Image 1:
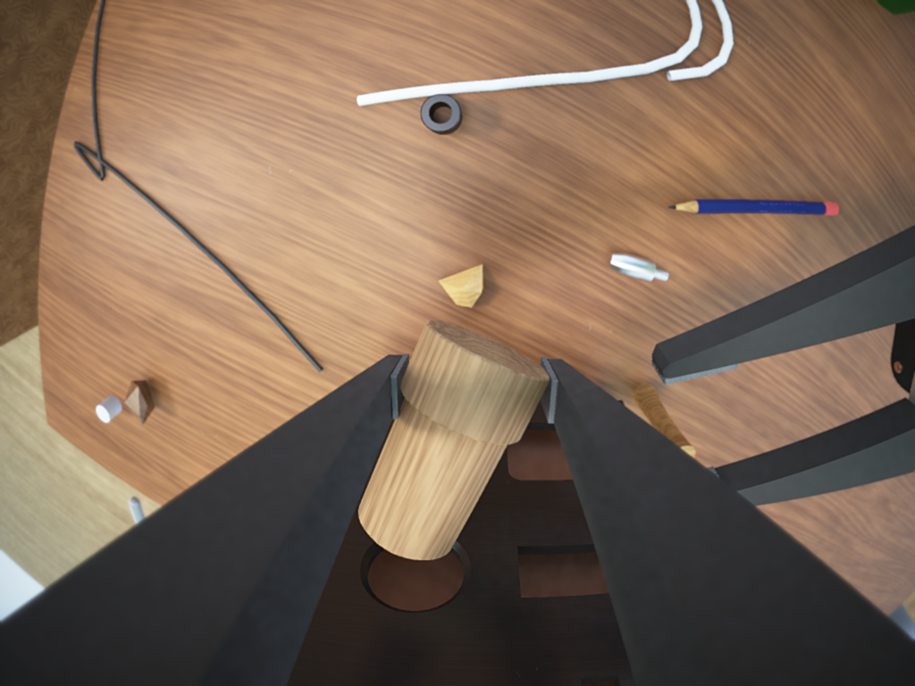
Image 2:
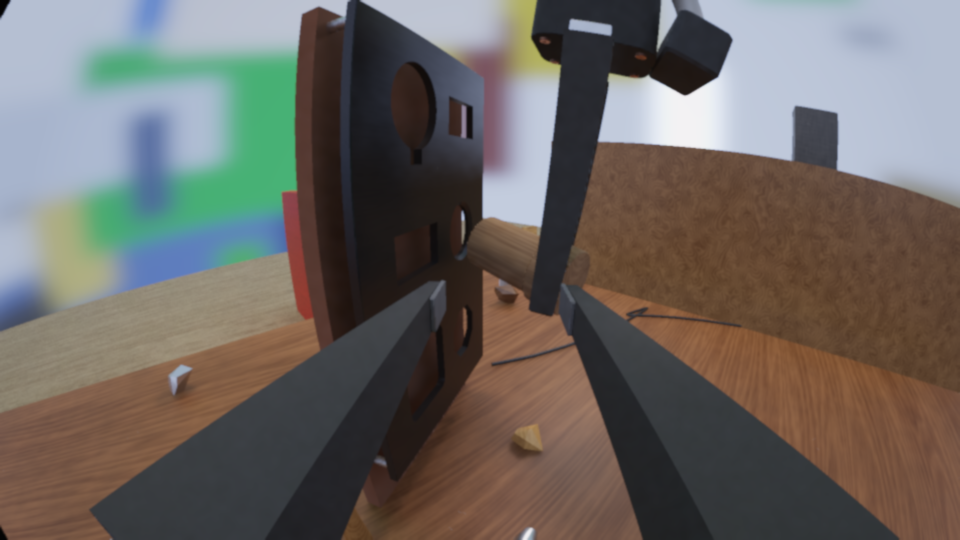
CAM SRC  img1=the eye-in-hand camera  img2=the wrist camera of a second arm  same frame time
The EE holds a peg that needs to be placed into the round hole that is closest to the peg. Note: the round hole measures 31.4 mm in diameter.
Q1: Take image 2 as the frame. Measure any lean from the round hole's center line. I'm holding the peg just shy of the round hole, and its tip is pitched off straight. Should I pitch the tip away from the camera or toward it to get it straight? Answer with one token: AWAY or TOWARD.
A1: TOWARD

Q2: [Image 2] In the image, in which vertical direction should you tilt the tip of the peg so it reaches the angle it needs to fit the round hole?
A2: Down

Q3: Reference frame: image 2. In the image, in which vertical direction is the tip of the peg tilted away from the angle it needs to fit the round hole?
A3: Up

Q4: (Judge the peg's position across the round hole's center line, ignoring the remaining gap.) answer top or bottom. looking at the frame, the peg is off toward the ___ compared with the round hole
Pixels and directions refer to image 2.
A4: bottom

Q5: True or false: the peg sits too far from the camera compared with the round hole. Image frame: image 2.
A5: True
